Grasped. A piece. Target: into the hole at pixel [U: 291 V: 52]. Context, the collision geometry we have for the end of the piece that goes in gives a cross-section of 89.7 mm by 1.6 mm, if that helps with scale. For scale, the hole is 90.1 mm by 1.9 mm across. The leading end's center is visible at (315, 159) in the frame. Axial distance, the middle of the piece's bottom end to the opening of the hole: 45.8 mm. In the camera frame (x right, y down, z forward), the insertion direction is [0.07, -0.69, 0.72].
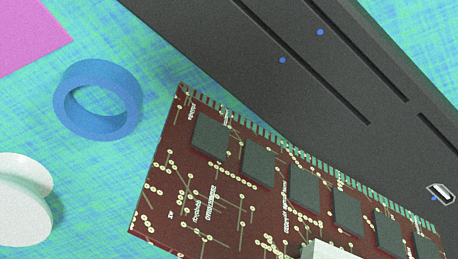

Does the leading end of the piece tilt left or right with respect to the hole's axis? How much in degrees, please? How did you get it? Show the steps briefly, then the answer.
Leading end at (315, 159)
20 mm back along its center line: (317, 208)
If it were straight, that would be at (320, 215)
The difference has a component of 2.7 px left
At about 3.93 px/mm, that's 2.7 / 3.93 = 0.7 mm
Its rear end leans asin(0.7 / 20) = 2° that way, so its leading end points right
=> right, 2°
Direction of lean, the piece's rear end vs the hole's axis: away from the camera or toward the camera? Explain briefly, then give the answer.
If it were straight, the piece would be seen about 46° from end-on
It's seen about 39° from end-on
Its rear end leans 46 - 39 = 7° toward the camera, so its leading end points away from the camera
=> toward
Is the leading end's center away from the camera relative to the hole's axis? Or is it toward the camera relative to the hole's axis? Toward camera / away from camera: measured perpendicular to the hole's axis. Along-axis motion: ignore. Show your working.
Leading end at (315, 159), hole at (291, 52)
Gap along the axis ≈ 45.8 mm
Pushed straight in, it lands at (307, 65)
Its miss has a component of 14.6 px away from the camera
Scale that way ≈ 2.39 px/mm
Offset = 14.6 / 2.39 = 6.1 mm
=> away
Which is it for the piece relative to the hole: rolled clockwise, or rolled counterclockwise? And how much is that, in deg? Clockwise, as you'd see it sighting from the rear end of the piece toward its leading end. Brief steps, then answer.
Across its leading end, its midline runs from (186, 86) to (429, 224)
Matched to the hole, that would run from (209, 60) to (402, 241)
So it's rolled about 14° counterclockwise
=> counterclockwise, 14°
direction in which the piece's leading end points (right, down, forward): [0.12, -0.60, 0.79]
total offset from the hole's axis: 7.9 mm
